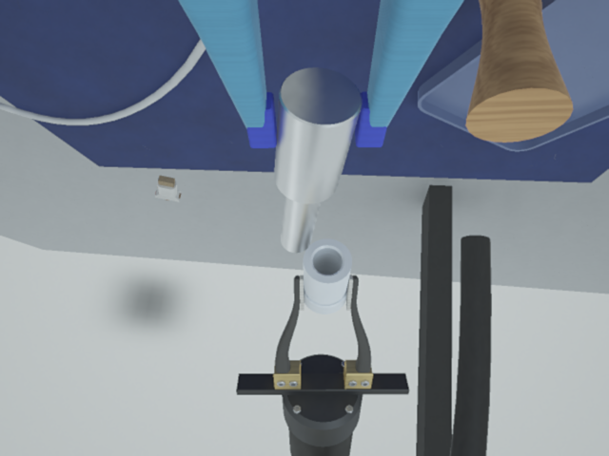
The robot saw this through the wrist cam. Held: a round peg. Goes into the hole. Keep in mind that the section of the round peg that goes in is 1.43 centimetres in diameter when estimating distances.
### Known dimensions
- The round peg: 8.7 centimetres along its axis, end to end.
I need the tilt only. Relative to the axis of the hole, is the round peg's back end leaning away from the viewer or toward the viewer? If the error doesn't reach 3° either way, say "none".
none
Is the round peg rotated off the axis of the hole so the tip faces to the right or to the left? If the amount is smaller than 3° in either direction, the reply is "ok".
Left
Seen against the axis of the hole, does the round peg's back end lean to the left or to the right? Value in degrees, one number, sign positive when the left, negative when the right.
-6.1
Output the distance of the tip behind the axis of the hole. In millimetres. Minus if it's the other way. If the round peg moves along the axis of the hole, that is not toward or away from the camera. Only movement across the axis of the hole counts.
5.0
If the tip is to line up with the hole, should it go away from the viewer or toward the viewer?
Toward
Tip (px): (295, 239)
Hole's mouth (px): (327, 260)
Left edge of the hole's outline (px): (312, 260)
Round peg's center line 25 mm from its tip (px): (300, 211)
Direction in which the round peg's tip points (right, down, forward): [-0.10, 0.49, 0.87]
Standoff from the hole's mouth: 11.9 mm
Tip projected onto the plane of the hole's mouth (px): (296, 250)
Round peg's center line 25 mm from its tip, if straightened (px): (294, 210)
